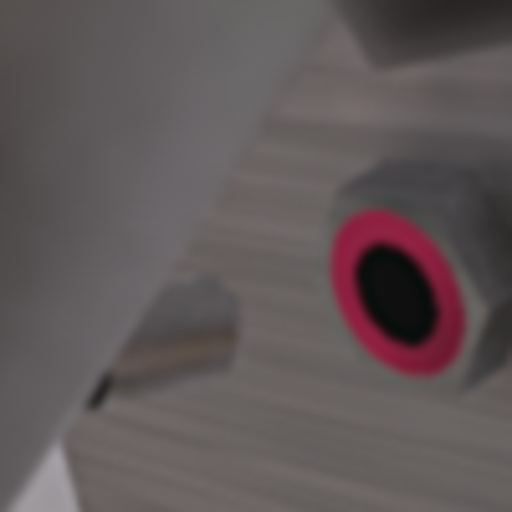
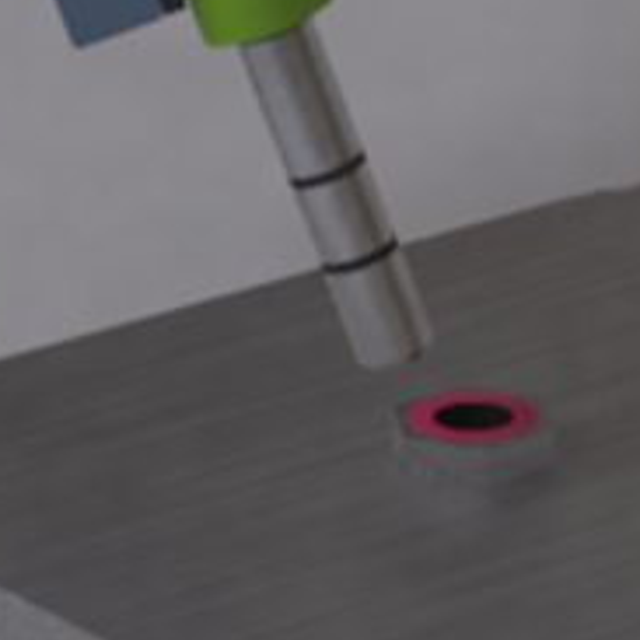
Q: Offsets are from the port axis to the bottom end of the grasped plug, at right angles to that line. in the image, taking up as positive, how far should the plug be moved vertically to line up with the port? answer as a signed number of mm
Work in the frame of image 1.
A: -3.9 mm
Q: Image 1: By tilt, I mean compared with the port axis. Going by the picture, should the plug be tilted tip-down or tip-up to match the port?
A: tip-up
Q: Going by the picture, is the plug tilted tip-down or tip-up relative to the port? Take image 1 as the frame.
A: tip-down
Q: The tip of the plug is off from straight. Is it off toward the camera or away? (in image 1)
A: toward
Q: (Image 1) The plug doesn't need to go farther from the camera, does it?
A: No, it doesn't.
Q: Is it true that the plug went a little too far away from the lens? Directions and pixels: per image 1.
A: Yes
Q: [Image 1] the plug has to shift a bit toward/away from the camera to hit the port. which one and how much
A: toward, 5.8 mm
